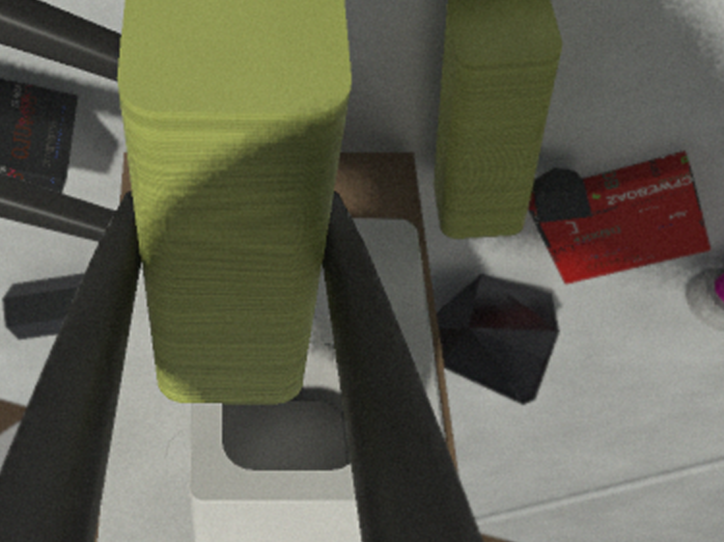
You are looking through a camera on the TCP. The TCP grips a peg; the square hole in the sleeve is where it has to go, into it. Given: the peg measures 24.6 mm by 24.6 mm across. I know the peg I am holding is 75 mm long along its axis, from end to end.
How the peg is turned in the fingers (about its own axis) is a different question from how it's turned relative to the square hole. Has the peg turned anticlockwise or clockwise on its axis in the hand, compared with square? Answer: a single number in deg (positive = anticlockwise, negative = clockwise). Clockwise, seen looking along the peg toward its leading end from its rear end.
0

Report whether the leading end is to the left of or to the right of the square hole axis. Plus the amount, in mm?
11.6 mm left

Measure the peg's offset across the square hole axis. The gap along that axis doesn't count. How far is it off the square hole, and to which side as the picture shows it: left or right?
11.6 mm to the left

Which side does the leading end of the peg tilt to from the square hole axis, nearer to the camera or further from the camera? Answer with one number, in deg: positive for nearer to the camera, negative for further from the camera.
-1

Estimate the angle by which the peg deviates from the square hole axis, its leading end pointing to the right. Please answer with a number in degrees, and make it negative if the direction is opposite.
-1

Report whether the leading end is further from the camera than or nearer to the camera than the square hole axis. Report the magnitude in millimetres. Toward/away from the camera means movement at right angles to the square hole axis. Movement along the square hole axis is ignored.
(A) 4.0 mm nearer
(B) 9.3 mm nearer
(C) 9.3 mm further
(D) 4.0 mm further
A

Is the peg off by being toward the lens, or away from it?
Toward the lens, 4.0 mm.

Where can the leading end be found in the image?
(230, 335)

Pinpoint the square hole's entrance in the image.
(290, 403)

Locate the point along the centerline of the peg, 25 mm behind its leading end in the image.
(231, 261)

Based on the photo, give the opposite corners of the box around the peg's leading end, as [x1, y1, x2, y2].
[155, 273, 304, 404]

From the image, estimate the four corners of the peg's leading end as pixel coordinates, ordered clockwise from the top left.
(162, 273), (299, 274), (304, 404), (155, 403)

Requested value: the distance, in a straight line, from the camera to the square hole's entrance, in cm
20.4 cm

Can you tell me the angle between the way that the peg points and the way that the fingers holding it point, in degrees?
63

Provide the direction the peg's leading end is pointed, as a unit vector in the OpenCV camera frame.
[-0.01, 0.59, 0.81]

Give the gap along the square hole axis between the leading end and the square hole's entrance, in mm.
35.7

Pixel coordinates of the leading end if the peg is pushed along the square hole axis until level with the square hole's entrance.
(231, 419)

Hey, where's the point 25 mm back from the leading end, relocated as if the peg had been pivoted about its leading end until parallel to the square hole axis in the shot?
(229, 257)
